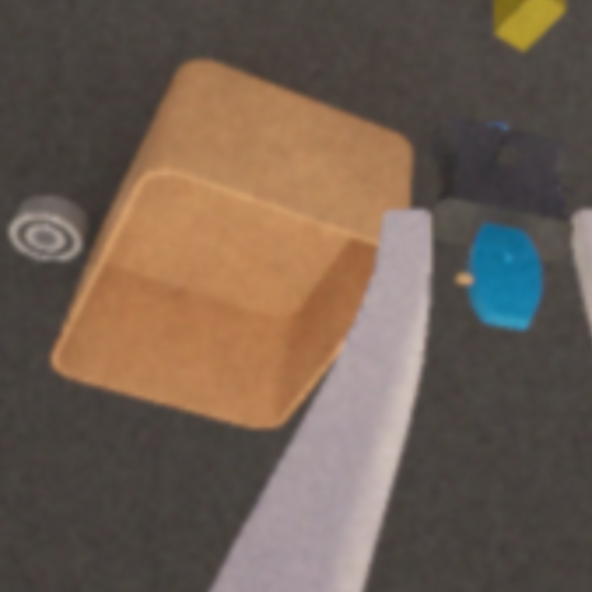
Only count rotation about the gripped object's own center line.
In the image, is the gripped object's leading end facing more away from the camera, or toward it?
away

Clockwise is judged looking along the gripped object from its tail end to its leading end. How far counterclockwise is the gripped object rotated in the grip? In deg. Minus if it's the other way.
-16
